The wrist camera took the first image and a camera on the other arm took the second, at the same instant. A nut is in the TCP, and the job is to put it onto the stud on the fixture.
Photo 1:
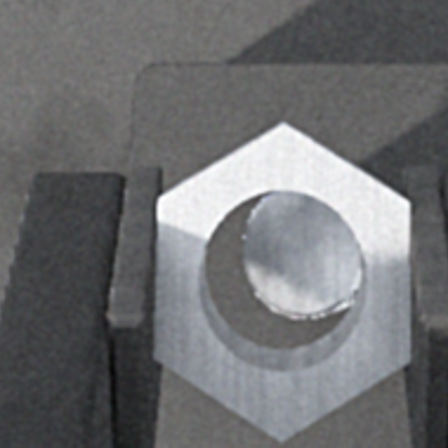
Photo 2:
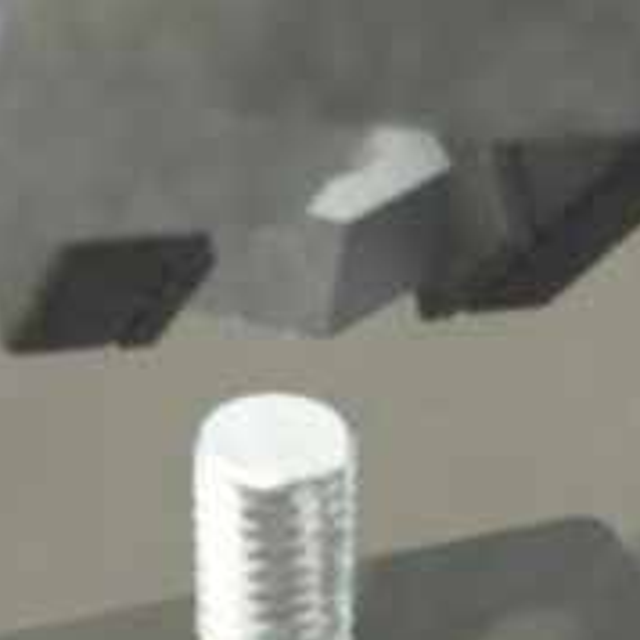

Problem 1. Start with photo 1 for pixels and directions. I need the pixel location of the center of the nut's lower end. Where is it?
[282, 264]

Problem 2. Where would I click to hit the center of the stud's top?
[304, 248]

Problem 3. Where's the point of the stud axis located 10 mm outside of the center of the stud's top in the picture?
[293, 246]

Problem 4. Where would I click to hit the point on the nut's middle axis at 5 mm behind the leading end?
[282, 272]

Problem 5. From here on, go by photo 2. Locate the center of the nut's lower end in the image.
[274, 248]

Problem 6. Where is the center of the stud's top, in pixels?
[274, 435]

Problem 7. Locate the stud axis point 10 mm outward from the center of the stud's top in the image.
[274, 300]

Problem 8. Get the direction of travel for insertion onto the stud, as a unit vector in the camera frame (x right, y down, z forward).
[-0.11, 0.79, 0.61]

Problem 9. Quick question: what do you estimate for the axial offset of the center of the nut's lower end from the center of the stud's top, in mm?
14.4 mm

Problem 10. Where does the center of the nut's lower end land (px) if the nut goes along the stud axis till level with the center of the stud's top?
[275, 447]

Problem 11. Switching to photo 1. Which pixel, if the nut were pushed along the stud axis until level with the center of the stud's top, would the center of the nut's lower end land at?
[299, 264]

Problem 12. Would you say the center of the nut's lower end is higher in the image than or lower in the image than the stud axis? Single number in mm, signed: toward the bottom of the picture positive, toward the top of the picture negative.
1.1

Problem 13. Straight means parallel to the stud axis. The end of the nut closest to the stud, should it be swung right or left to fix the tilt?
It should be swung right.

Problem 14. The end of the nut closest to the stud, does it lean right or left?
It leans left.

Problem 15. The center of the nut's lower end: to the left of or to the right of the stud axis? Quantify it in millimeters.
left, 0.4 mm

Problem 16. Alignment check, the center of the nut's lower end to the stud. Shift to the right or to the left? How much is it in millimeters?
right, 0.4 mm

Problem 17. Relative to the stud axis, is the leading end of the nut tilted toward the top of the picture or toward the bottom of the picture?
up

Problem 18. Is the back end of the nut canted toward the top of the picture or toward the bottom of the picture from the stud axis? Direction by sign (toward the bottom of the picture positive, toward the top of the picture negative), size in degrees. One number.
6
